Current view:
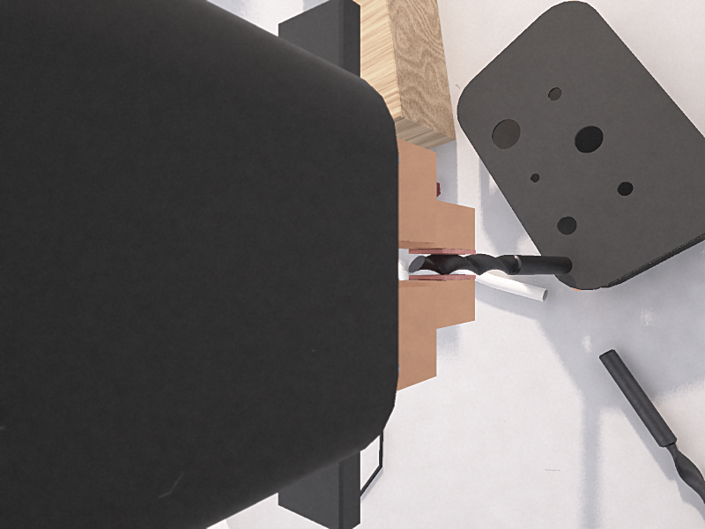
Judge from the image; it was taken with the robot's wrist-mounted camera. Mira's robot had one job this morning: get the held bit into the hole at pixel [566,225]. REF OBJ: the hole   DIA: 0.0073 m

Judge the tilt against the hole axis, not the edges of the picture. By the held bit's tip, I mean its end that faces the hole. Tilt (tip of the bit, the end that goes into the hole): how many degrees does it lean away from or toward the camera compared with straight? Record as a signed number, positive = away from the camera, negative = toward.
-8°
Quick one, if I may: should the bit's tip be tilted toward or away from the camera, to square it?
Away
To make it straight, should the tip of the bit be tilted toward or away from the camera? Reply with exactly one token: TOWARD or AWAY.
AWAY
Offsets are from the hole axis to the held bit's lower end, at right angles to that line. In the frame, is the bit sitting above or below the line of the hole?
Below
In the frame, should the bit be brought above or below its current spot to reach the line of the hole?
Above
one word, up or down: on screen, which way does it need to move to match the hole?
up
